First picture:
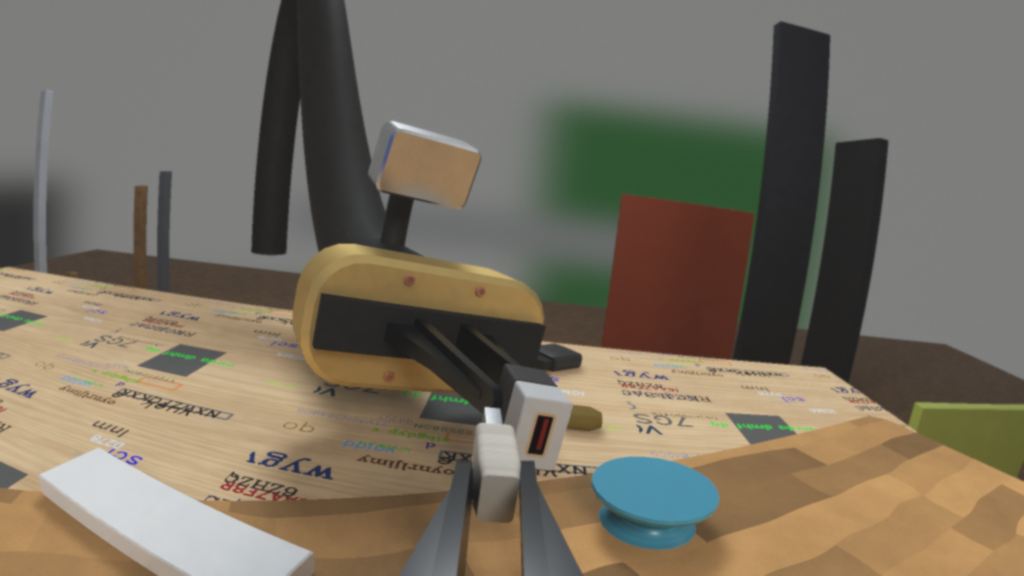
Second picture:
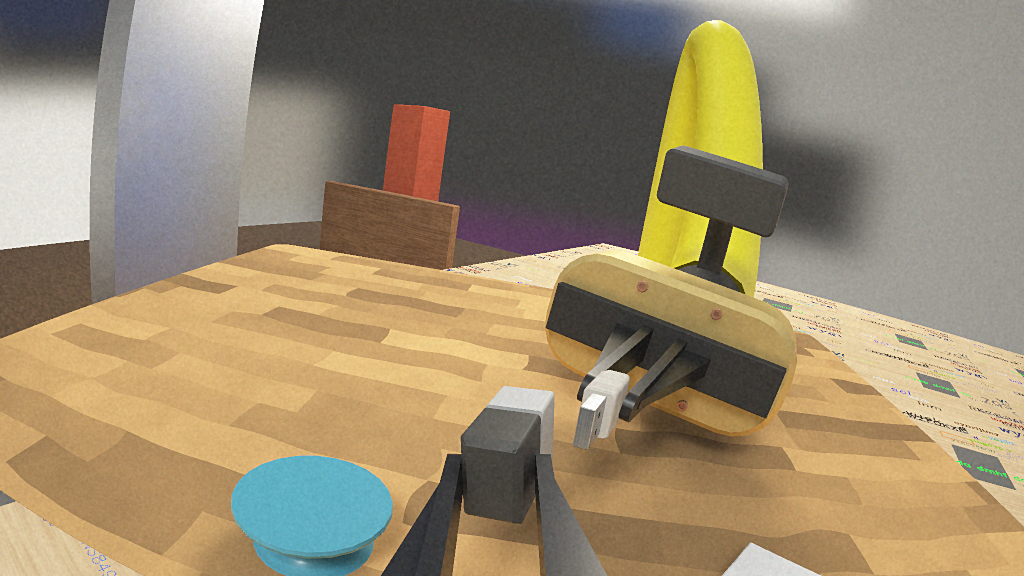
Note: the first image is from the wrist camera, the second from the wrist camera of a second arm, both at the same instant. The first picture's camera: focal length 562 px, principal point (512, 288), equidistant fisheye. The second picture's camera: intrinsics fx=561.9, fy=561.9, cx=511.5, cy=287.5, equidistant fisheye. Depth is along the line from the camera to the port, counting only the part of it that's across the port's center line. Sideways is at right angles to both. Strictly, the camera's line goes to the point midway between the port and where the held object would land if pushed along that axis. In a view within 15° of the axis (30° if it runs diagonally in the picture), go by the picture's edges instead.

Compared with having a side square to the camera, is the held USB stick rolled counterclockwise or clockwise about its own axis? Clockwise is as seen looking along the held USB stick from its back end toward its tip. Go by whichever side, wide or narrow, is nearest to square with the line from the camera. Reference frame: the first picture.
clockwise

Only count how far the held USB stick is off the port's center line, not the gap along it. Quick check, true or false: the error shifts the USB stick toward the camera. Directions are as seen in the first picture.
True

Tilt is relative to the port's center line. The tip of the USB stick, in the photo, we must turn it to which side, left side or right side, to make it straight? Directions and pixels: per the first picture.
left

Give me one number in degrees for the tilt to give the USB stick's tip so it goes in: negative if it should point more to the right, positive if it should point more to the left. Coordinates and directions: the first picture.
+8°

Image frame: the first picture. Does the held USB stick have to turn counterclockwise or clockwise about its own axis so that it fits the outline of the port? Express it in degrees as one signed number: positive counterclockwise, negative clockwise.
-7

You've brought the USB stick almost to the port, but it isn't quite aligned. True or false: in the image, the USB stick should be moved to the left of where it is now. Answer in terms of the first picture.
False

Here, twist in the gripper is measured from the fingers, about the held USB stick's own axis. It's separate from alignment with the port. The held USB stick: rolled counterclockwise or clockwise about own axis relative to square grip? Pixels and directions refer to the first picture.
clockwise
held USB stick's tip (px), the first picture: (489, 427)
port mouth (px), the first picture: (540, 435)
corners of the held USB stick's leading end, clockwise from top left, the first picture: (484, 406), (500, 408), (495, 446), (479, 445)
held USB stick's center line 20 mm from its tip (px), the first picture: (493, 464)
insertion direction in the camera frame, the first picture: [-0.21, -0.18, 0.96]
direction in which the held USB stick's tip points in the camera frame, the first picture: [-0.09, -0.23, 0.97]
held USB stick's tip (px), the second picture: (583, 428)
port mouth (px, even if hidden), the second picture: (527, 425)
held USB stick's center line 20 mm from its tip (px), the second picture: (602, 405)
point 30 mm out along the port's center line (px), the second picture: (553, 385)
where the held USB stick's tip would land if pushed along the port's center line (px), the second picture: (583, 429)
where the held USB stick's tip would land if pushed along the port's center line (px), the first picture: (489, 426)

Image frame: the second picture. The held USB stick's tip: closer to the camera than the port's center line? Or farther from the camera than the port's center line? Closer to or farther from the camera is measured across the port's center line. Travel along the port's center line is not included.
closer
